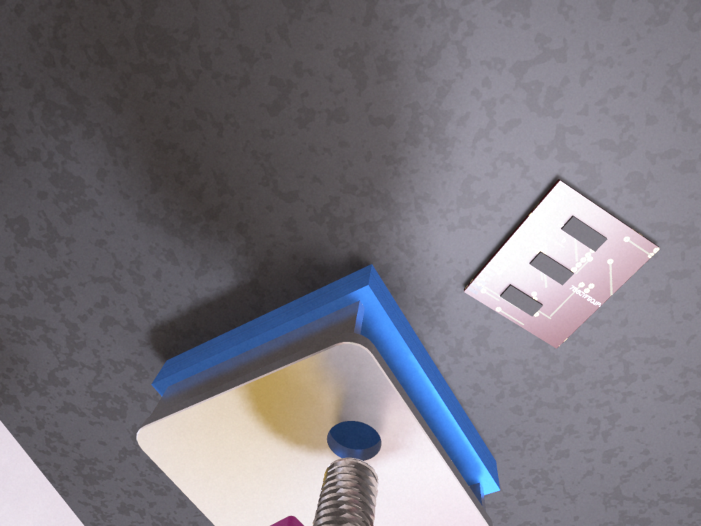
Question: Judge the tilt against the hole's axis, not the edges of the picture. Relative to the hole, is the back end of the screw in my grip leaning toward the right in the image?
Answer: No

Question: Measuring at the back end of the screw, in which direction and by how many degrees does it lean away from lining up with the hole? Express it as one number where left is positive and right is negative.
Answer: +2°

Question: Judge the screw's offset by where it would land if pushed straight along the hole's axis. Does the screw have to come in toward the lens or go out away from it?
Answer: in

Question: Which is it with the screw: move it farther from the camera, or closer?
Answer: Move it closer to the camera, 3.2 mm.

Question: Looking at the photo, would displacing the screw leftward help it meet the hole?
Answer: Yes

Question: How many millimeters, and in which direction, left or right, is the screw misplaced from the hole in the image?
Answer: 0.9 mm, right
